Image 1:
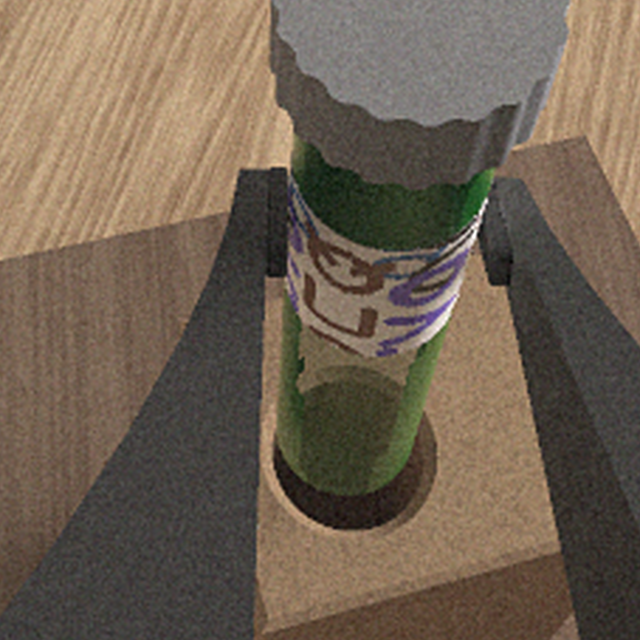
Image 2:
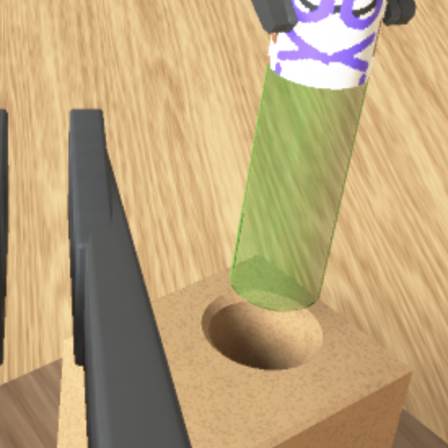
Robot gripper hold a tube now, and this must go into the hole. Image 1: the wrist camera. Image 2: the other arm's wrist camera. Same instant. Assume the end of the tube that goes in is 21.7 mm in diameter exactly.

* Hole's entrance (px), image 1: (349, 448)
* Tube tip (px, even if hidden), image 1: (344, 427)
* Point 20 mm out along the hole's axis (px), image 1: (363, 400)
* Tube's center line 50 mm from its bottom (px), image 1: (367, 297)
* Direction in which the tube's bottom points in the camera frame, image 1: [0.00, 0.58, 0.81]
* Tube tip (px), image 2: (274, 287)
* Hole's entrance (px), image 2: (261, 328)
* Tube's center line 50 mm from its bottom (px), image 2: (312, 98)
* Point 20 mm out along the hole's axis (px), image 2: (273, 263)
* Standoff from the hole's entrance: 11.6 mm
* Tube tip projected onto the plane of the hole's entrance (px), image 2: (267, 324)
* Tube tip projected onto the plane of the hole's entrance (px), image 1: (336, 455)

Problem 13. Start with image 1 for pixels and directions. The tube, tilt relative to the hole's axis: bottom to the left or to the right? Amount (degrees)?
Right, 2°

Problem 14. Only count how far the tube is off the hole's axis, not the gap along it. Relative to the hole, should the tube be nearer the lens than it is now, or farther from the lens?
Farther

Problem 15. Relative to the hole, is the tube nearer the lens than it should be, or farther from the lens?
Nearer

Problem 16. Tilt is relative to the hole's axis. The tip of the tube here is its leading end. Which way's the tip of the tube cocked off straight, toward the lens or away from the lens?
Away

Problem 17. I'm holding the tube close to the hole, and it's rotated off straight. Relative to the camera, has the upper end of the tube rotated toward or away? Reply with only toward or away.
toward

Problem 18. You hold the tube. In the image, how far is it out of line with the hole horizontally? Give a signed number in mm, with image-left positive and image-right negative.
+1.6 mm

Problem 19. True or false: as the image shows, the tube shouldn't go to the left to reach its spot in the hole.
True

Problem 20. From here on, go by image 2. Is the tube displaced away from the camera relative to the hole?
Yes

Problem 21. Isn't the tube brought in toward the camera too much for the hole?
No
